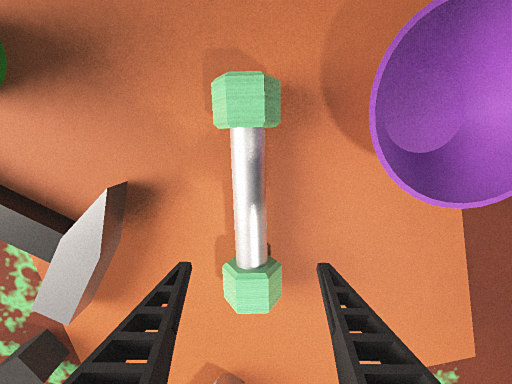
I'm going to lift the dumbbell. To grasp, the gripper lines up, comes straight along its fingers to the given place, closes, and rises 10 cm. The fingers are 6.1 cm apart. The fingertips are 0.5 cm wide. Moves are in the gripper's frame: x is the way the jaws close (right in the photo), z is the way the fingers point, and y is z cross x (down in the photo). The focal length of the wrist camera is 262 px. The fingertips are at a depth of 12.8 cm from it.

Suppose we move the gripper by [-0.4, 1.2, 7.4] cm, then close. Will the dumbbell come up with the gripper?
Yes.
